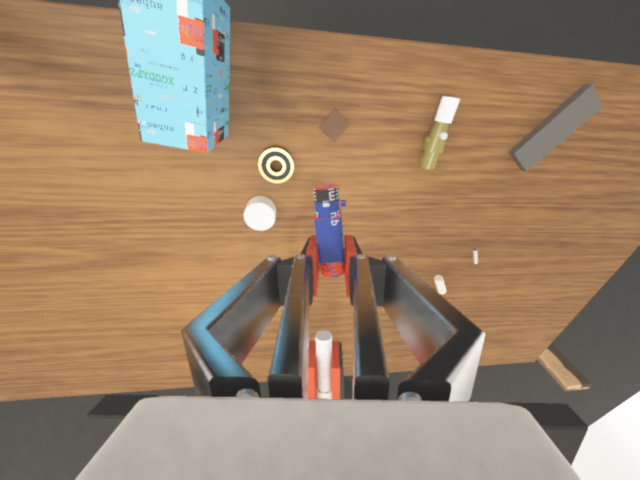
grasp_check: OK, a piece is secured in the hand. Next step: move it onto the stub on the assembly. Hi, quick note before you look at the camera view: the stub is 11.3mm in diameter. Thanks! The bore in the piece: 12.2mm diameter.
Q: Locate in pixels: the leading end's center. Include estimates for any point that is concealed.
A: [333, 271]
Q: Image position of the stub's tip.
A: [323, 335]
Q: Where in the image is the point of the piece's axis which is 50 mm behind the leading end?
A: [326, 197]
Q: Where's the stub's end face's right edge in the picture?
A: [331, 335]
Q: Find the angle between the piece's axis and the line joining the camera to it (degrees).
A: 59 deg
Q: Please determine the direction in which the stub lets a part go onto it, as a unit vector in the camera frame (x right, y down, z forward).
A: [0.02, 0.94, 0.33]
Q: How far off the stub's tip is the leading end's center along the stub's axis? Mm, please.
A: 44.5 mm
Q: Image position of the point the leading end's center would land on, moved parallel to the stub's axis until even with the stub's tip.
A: [333, 326]
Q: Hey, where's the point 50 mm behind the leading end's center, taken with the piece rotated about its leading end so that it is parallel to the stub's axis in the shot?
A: [332, 195]
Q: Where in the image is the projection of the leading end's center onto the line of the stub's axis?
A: [322, 277]
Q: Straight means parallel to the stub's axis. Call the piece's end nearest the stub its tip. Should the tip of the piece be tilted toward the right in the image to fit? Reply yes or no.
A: no
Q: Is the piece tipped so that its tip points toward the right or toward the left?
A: Its tip points toward the right.
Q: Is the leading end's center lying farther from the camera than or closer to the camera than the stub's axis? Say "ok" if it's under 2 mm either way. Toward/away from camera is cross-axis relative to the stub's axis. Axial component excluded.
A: farther
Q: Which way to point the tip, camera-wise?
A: Toward the camera.
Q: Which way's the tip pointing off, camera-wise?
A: Away from the camera.
